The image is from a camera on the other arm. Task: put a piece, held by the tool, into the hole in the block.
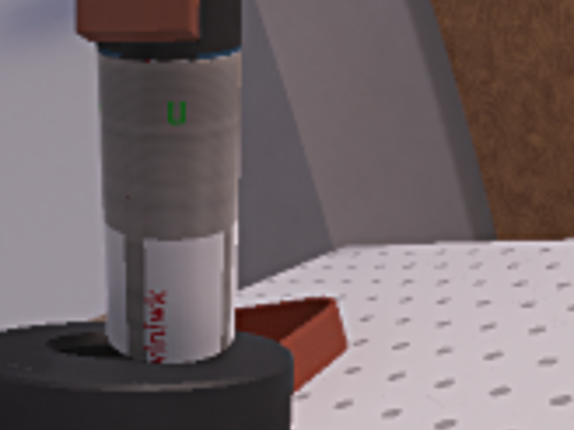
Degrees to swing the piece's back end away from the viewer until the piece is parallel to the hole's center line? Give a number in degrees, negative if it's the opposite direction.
18

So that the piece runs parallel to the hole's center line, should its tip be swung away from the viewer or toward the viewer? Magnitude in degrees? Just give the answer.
18° toward

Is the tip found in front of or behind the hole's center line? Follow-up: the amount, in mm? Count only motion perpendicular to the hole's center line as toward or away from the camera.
Unclear from this view: somewhere between 10.0 mm in front and 2.0 mm behind. I'd look again from closer, or from another side.
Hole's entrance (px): (118, 343)
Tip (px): (170, 334)
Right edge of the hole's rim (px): (180, 344)
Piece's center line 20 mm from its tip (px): (170, 203)
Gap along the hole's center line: 2.8 mm
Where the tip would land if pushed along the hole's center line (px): (170, 352)
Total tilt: 18°
